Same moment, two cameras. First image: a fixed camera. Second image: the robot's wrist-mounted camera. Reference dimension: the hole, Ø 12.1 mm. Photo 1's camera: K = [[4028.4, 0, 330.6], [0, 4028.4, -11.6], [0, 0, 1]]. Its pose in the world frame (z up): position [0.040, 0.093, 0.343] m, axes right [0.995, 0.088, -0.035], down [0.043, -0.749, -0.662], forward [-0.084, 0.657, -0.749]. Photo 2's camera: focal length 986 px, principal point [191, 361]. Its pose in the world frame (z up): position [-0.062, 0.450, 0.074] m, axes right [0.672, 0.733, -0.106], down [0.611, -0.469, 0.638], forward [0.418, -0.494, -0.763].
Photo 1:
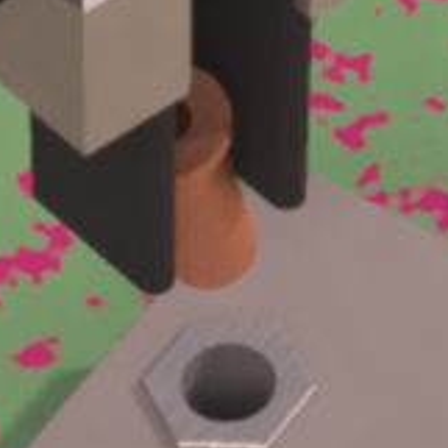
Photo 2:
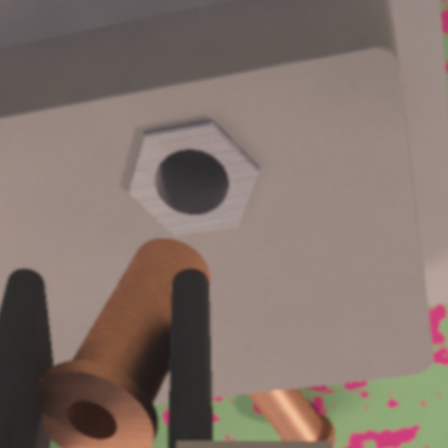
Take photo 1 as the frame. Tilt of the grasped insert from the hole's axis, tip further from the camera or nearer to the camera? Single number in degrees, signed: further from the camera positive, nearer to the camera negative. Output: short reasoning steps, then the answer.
Tip at [211, 247]
20 mm back along its center line: [181, 165]
If it were straight, that would be at [201, 141]
The difference has a component of 19.8 px nearer to the camera
At about 6.67 px/mm, that's 19.8 / 6.67 = 3.0 mm
Its tail end leans asin(3.0 / 20) = 9° that way, so its tip points further from the camera
Answer: 9

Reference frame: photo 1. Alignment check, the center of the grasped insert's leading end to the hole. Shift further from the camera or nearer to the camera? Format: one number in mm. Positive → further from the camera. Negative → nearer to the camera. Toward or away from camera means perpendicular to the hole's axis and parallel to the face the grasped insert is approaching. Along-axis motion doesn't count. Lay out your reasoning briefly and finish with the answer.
Photo 1: tip at [211, 247], hole at [228, 382]
Photo 2: tip at [171, 272], hole at [191, 182]
Let g be the gap along the axis, d the offset away from photo 1's camera, and s the offset to the right in photo 1
s ≈ -0.6 mm
In photo 1 it looks 16.3 mm out along the axis: 0.59 g + 0.81 d = 16.3
In photo 2 it looks 12.6 mm out along the axis: 0.5 g - 0.77 d + 0.39 s = 12.6
Solving: g = 26.7 mm, d = 0.7 mm
Answer: -0.7

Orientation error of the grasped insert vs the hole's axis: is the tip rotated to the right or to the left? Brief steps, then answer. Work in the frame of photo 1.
Tip at [211, 247]
20 mm back along its center line: [181, 165]
If it were straight, that would be at [201, 141]
The difference has a component of 22.6 px to the left
At about 8.63 px/mm, that's 22.6 / 8.63 = 2.6 mm
Its tail end leans asin(2.6 / 20) = 7° that way, so its tip points to the right
Answer: Right

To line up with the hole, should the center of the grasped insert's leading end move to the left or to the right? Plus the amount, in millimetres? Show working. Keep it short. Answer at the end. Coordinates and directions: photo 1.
Tip at [211, 247], hole at [228, 382]
Gap along the axis ≈ 26.6 mm
Pushed straight in, it lands at [223, 378]
Its miss has a component of 4.4 px to the left
Scale that way ≈ 8.02 px/mm
Offset = 4.4 / 8.02 = 0.5 mm
Answer: Right, 0.5 mm
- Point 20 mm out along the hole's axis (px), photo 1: [219, 285]
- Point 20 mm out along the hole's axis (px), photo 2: [177, 251]
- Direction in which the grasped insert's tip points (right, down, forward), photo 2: [0.30, -0.64, 0.71]
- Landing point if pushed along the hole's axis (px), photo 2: [191, 177]

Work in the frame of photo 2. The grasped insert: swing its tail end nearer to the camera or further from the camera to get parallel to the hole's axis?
Nearer
